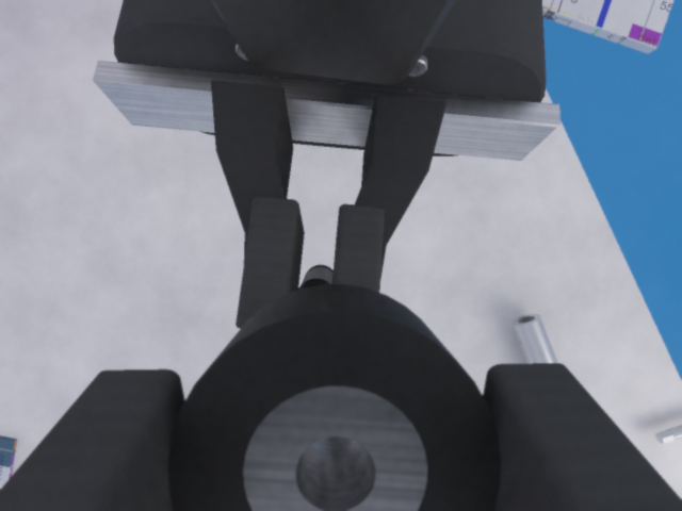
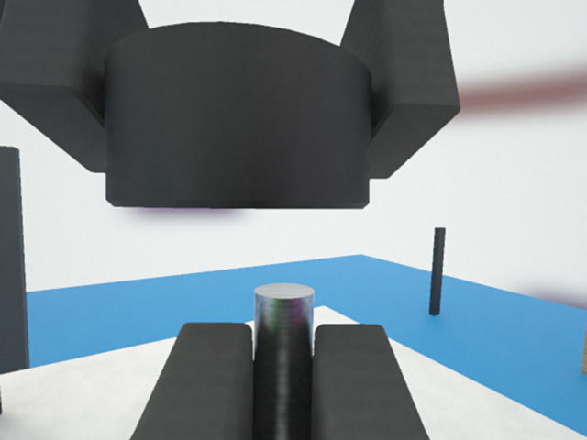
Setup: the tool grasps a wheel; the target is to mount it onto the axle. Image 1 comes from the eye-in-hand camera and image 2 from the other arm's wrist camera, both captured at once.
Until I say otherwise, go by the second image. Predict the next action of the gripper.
Shift the wheel 5.6 mm right and 3.3 mm closer to the camera. Then guide it straight on.

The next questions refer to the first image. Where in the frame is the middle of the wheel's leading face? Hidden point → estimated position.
(335, 399)

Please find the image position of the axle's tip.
(303, 350)

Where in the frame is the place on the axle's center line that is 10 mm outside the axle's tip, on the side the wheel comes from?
(297, 373)

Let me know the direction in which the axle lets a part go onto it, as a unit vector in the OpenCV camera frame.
[-0.01, -0.10, 0.99]

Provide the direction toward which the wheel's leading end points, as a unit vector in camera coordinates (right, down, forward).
[-0.02, -0.10, 0.99]

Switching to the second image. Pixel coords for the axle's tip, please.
(284, 290)

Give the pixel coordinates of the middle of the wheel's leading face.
(245, 207)

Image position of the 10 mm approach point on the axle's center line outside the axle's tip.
(285, 216)

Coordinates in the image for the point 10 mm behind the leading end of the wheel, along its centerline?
(245, 136)

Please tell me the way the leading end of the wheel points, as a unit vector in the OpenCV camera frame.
[-0.01, 1.00, 0.04]

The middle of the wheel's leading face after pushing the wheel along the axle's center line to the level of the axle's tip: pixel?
(244, 284)

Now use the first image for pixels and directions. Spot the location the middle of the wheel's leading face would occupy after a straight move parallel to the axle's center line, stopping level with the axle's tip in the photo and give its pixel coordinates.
(335, 369)
